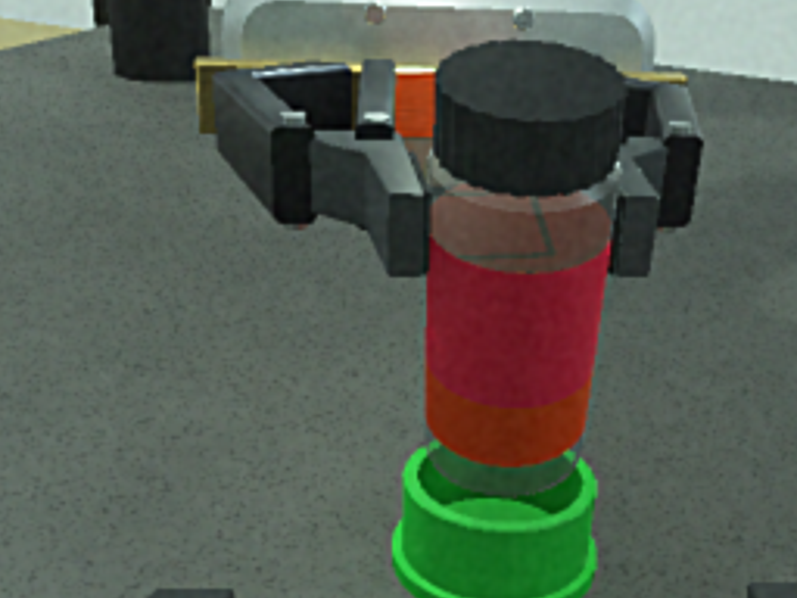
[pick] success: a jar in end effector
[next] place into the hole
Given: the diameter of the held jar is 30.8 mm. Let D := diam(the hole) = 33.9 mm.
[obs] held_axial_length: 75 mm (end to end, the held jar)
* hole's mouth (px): (500, 476)
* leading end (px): (502, 448)
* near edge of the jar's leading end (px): (498, 496)
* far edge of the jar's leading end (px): (506, 405)
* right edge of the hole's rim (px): (583, 483)
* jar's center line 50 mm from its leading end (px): (519, 225)
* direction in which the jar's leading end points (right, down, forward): [-0.05, 0.73, 0.68]
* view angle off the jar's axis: 48.2°
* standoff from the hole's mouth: 0.91 cm
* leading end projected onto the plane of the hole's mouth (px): (499, 488)
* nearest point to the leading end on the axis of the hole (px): (503, 437)
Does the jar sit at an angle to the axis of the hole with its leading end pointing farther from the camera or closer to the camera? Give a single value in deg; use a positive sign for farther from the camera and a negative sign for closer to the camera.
12.1
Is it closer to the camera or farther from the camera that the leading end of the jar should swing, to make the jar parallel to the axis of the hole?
closer
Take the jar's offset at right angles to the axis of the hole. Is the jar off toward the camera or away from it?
toward
